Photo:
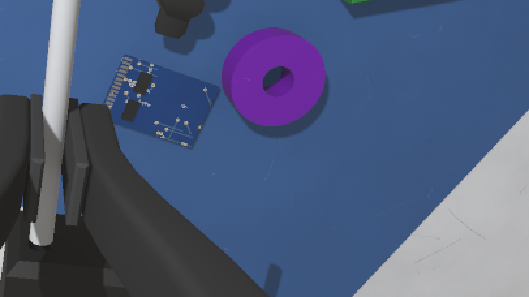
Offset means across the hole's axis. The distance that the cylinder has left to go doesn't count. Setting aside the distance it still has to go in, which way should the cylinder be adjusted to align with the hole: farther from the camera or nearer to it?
Farther
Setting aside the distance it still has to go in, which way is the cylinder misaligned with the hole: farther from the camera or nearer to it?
Nearer
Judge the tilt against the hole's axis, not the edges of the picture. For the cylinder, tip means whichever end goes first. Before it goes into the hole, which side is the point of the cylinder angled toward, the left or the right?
It's angled toward the right.
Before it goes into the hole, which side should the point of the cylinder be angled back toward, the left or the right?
It should be angled back toward the left.
